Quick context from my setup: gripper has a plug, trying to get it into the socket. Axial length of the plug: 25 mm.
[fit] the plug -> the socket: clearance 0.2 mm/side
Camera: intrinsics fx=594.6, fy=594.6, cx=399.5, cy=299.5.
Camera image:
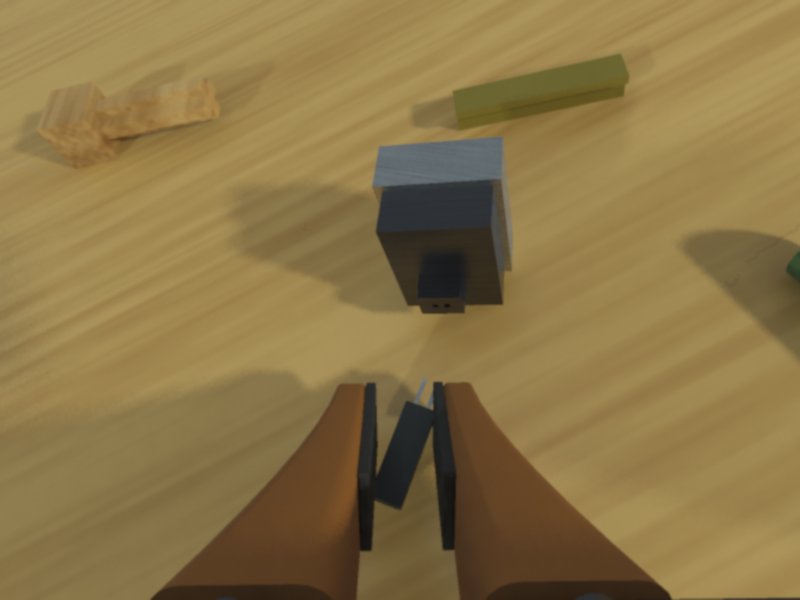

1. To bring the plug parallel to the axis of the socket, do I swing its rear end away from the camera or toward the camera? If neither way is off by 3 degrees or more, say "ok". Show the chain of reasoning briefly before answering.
If it were straight, the plug would be seen about 69° from end-on
It's seen about 73° from end-on
Its rear end leans 73 - 69 = 4° away from the camera, so its leading end points toward the camera
Answer: Toward

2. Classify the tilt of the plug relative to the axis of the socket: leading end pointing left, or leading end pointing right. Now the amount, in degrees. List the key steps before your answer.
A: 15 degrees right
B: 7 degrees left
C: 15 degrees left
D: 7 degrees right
Leading end at (431, 380)
20 mm back along its center line: (394, 479)
If it were straight, that would be at (422, 485)
The difference has a component of 28.5 px left
At about 5.55 px/mm, that's 28.5 / 5.55 = 5.1 mm
Its rear end leans asin(5.1 / 20) = 15° that way, so its leading end points right
Answer: A

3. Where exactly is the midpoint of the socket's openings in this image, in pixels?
(440, 306)

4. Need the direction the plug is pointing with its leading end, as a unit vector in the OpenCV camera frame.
[0.36, -0.85, 0.39]

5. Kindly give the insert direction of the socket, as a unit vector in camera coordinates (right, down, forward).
[0.11, -0.87, 0.48]

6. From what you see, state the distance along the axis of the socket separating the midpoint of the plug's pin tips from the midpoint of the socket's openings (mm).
16.6 mm

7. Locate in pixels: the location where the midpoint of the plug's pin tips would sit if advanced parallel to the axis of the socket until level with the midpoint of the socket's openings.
(438, 306)

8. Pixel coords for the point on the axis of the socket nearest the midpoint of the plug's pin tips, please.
(434, 380)
